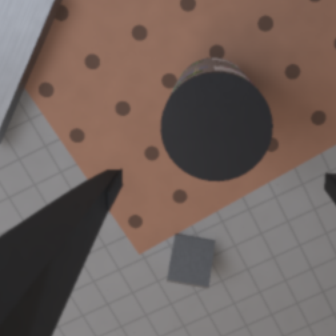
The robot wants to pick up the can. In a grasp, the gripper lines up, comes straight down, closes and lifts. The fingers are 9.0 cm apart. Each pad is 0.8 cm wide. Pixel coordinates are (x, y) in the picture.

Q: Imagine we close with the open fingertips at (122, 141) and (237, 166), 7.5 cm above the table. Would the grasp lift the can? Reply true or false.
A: false
